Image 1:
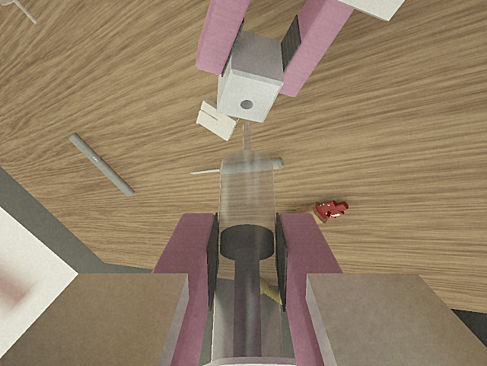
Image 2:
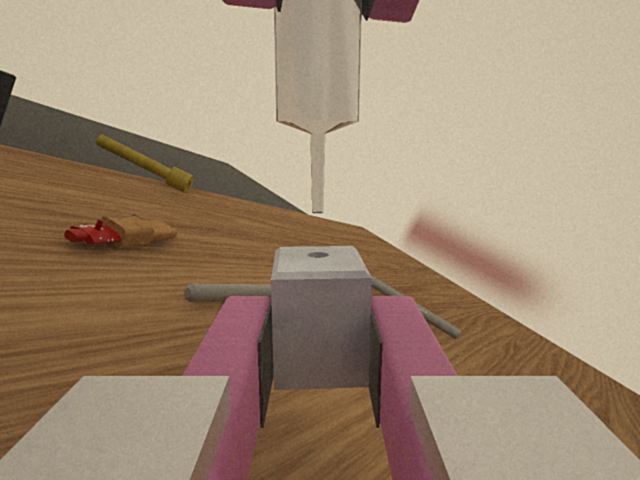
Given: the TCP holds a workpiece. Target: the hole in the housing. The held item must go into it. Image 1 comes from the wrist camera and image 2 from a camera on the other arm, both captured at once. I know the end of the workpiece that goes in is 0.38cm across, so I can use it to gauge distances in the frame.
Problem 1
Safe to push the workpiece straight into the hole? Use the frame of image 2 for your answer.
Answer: Yes. It's lined up and straight, so slide it straight in.

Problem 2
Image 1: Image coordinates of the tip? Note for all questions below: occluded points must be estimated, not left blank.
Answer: (246, 123)

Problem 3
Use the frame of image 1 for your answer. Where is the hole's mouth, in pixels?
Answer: (246, 104)

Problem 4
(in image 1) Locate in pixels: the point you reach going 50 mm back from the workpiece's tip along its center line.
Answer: (247, 227)

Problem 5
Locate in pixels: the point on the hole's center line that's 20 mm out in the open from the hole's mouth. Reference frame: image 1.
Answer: (246, 138)

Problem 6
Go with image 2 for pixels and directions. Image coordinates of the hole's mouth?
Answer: (317, 254)

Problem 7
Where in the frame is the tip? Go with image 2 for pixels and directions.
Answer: (317, 212)

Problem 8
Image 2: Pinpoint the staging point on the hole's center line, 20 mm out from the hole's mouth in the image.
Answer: (317, 180)

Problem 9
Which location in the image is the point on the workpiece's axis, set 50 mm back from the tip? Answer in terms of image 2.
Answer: (317, 3)

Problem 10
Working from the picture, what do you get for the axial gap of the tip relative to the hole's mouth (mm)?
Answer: 11.5 mm

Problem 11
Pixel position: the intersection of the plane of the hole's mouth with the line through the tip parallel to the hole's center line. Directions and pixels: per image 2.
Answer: (317, 254)

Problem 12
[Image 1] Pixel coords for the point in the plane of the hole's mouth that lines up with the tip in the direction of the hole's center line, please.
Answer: (246, 104)

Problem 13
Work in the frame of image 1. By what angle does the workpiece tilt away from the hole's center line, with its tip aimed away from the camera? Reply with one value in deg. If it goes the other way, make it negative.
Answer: 0
